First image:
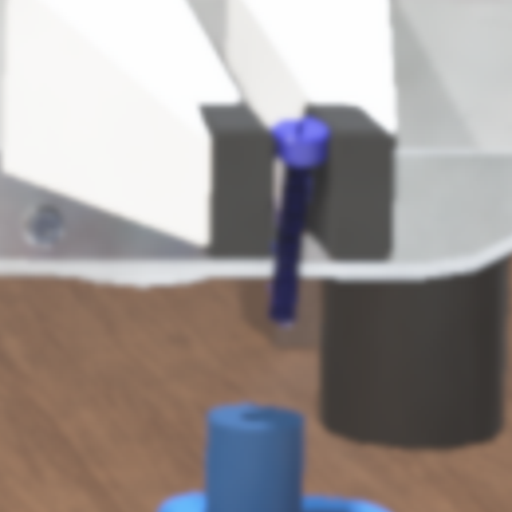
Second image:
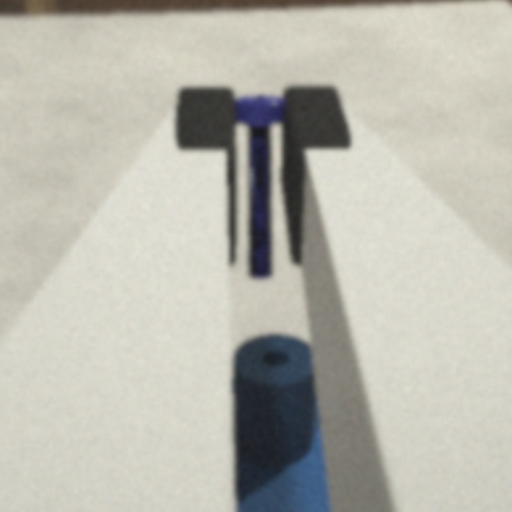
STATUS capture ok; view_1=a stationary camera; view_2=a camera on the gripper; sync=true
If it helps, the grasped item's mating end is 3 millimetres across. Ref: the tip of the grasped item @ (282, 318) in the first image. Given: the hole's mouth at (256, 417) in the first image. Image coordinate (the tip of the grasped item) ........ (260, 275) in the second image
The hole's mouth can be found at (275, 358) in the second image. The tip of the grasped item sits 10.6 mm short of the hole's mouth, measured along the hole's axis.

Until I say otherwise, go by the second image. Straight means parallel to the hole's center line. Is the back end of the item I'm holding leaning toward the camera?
No.
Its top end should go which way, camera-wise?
Toward the camera.
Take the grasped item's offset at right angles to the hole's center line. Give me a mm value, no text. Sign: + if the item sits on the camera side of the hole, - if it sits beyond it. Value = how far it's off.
-2
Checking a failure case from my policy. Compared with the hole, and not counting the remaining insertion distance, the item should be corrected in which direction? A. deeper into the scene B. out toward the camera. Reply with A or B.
B
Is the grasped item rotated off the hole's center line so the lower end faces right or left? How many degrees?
right, 1.5°
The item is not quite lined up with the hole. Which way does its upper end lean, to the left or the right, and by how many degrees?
To the left, 1.5°
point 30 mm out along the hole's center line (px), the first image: (266, 122)
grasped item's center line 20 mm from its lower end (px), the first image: (299, 134)
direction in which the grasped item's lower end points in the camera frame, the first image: [-0.06, 0.94, 0.34]
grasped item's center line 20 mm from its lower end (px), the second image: (259, 104)
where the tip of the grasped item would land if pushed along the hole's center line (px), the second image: (258, 348)
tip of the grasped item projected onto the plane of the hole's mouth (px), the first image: (278, 422)
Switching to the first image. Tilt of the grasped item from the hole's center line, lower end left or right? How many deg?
left, 3.0°
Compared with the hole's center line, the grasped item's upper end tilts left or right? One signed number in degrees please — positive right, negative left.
+3.0
